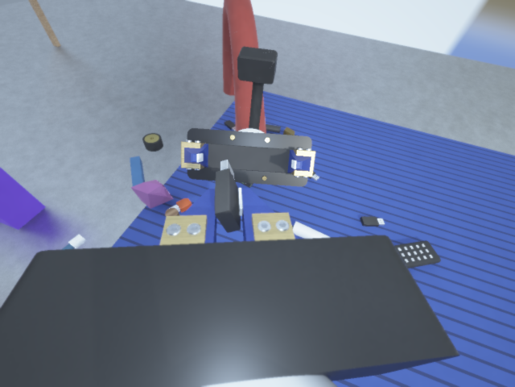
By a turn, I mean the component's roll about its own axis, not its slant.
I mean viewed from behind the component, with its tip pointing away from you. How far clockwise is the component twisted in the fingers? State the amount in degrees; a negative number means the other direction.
-20
